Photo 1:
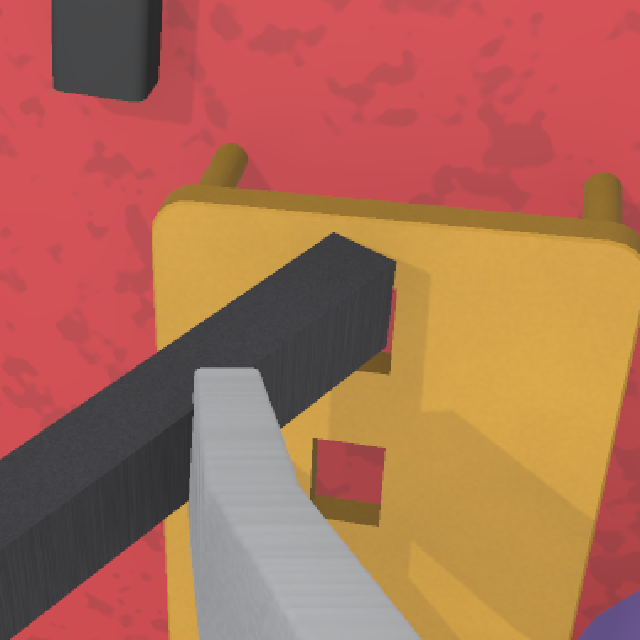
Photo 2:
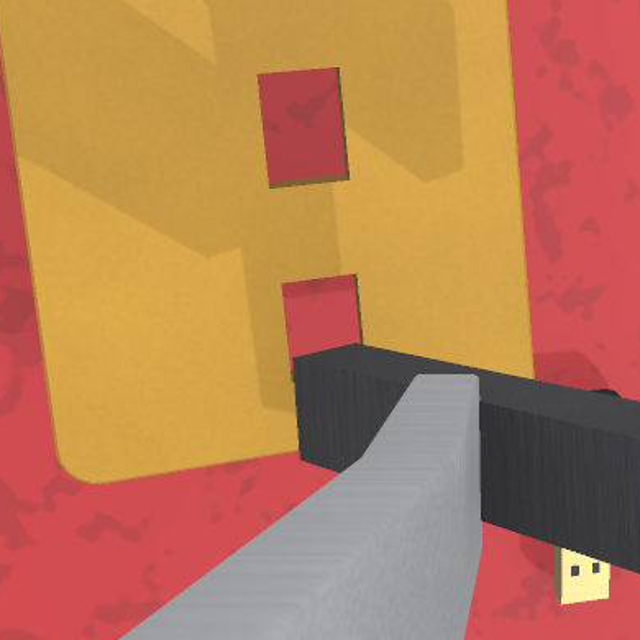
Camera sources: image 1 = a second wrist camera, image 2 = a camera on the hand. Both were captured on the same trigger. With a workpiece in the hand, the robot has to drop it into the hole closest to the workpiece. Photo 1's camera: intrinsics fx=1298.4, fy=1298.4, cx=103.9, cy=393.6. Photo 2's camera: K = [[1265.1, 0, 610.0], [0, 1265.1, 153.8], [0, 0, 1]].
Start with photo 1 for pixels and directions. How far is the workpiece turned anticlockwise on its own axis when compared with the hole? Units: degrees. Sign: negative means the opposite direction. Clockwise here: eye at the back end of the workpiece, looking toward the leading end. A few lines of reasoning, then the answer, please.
Across its leading end, its midline runs from (337, 274) to (390, 300)
Matched to the hole, that would run from (337, 276) to (390, 299)
So it's rolled about 3° clockwise
=> -3
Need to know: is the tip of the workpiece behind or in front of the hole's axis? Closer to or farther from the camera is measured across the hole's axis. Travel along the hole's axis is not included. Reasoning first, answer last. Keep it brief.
Photo 1: leading end at (363, 287), hole at (356, 328)
Photo 2: leading end at (325, 399), hole at (324, 327)
Let g be the gap along the axis, d the offset away from photo 1's camera, and s the offset to the right in photo 1
s ≈ -0.5 mm
In photo 1 it looks -5.3 mm out along the axis: 0.56 g + 0.83 d = -5.3
In photo 2 it looks 9.0 mm out along the axis: 0.28 g - 0.89 d - 0.36 s = 9.0
Solving: g = 3.6 mm, d = -8.8 mm
=> In front
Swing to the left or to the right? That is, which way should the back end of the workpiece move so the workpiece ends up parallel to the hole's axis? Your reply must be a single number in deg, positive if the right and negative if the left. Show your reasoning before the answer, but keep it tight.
Leading end at (363, 287)
50 mm back along its center line: (81, 493)
If it were straight, that would be at (288, 547)
The difference has a component of 220.7 px to the left
At about 9.61 px/mm, that's 220.7 / 9.61 = 23.0 mm
Its back end leans asin(23.0 / 50) = 27° that way, so its leading end points to the right
=> 27
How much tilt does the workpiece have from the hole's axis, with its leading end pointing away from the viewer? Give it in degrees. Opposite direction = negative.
-9
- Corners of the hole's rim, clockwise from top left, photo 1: (321, 280), (397, 288), (389, 374), (317, 365)
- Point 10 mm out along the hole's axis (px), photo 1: (344, 370)
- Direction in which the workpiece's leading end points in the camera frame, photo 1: [0.71, -0.49, 0.50]
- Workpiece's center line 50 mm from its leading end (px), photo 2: (591, 470)
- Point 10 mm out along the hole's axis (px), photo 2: (331, 349)
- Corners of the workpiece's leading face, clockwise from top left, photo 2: (294, 361), (348, 348), (354, 436), (301, 452)
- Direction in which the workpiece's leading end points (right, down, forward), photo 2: [-0.71, -0.01, 0.70]
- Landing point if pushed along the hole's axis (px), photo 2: (322, 391)
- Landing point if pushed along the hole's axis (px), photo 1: (367, 273)
